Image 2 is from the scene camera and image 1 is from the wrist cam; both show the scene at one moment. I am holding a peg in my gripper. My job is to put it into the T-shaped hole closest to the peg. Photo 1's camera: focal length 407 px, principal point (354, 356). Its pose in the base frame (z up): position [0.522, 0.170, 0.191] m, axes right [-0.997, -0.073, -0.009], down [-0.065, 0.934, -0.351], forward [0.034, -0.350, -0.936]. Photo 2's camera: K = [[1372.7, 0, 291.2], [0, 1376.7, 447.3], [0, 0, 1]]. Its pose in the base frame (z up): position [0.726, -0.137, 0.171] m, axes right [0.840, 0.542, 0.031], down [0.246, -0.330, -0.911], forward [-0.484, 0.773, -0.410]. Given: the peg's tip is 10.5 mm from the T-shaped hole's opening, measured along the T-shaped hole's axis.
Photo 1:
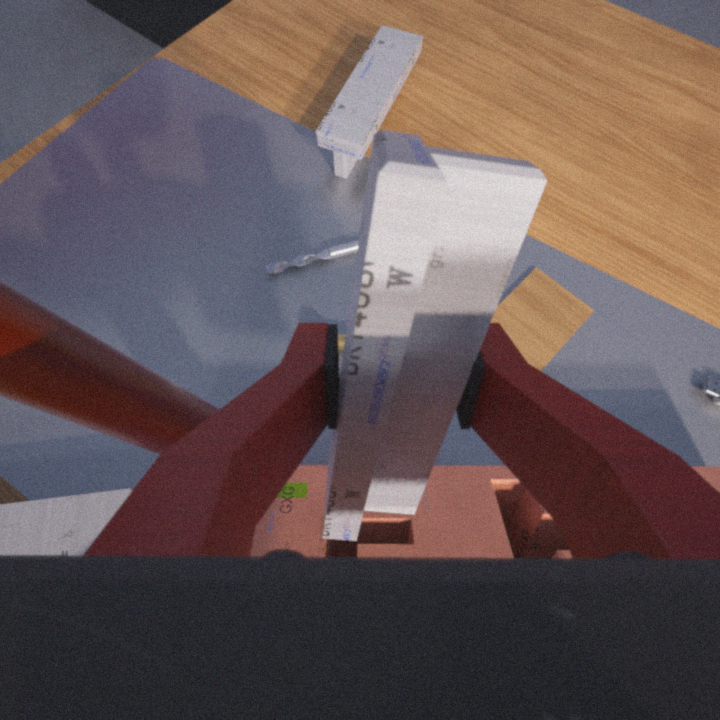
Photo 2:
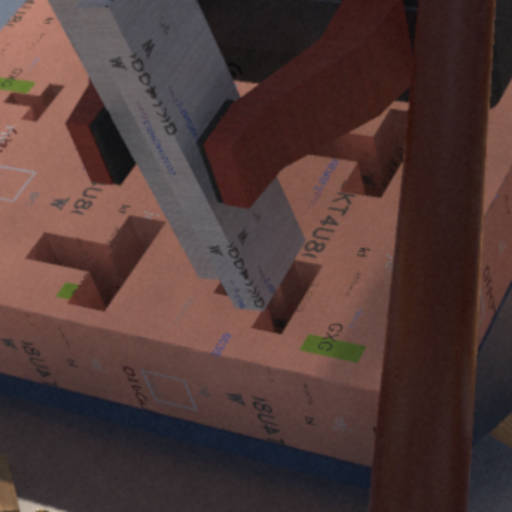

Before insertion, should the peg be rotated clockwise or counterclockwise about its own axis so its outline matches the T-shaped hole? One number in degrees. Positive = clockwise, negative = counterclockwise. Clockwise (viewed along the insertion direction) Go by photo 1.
0
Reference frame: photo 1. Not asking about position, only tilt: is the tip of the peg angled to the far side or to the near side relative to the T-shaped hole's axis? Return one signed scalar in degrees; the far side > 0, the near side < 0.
-1
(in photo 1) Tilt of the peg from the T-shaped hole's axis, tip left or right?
left
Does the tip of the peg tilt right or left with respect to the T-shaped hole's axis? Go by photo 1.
left
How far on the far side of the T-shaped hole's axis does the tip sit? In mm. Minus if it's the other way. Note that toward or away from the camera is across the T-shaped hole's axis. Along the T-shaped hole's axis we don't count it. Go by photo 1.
3.9
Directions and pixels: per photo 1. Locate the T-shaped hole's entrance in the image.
(369, 530)
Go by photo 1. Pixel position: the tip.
(369, 501)
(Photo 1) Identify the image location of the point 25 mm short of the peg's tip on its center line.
(382, 448)
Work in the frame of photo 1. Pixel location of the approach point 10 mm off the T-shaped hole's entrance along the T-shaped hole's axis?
(370, 513)
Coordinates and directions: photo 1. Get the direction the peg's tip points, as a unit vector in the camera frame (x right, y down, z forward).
[-0.13, 0.78, 0.61]
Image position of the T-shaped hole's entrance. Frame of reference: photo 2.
(260, 290)
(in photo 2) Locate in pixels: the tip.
(246, 274)
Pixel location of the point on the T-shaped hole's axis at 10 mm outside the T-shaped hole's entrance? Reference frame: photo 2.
(252, 266)
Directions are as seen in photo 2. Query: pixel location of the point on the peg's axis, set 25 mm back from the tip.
(212, 207)
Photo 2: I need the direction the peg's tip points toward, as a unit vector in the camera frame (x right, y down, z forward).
[0.34, 0.62, 0.71]
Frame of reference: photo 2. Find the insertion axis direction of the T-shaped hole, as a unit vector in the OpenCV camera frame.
[0.22, 0.60, 0.77]
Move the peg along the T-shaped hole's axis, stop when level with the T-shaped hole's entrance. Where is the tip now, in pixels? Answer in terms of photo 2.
(255, 300)
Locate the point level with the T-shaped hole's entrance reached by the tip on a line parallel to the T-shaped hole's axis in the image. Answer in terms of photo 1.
(368, 519)
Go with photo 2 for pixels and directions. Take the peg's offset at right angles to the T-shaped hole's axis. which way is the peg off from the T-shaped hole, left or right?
left
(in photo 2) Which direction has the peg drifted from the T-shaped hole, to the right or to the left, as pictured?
It has drifted to the left.
